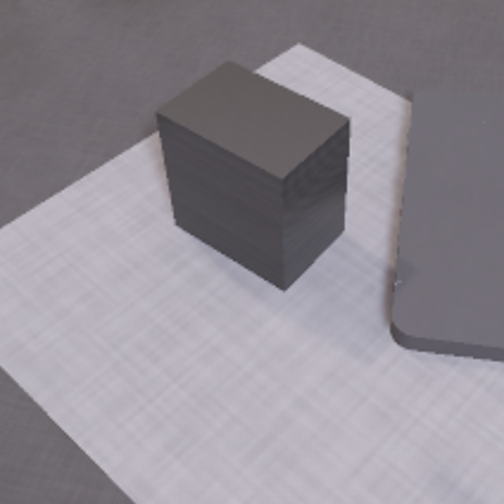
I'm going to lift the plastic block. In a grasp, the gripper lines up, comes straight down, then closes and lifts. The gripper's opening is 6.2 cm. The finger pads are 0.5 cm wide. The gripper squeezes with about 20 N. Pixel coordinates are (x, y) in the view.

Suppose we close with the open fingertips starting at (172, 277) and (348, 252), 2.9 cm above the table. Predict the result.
The fingers miss it, and close on air.
